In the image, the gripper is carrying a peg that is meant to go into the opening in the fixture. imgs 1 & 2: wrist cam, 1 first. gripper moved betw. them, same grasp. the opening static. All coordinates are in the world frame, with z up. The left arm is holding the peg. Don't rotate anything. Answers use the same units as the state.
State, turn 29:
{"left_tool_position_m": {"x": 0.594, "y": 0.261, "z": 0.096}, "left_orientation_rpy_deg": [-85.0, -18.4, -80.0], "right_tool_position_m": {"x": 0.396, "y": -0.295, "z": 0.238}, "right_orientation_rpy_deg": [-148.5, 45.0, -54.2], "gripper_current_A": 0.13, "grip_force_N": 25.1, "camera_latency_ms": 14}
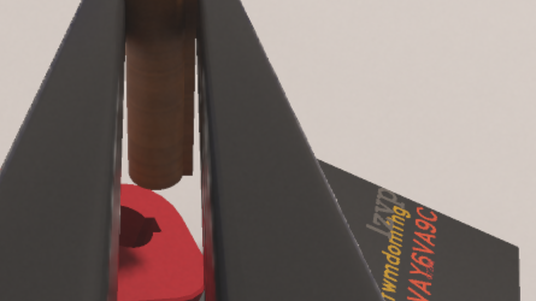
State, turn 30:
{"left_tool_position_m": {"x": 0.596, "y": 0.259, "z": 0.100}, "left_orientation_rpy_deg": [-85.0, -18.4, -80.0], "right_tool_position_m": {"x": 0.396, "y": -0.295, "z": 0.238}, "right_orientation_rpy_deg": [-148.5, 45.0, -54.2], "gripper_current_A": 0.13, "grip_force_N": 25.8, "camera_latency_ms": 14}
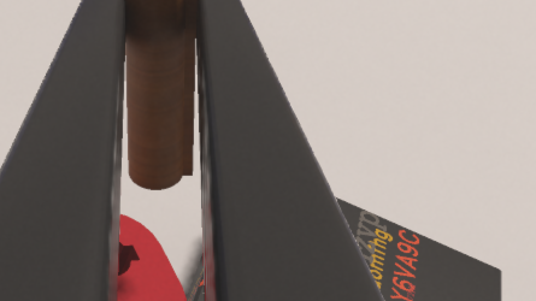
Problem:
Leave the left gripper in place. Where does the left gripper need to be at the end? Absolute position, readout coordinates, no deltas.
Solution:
{"x": 0.596, "y": 0.259, "z": 0.100}

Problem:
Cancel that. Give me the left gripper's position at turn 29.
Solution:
{"x": 0.594, "y": 0.261, "z": 0.096}
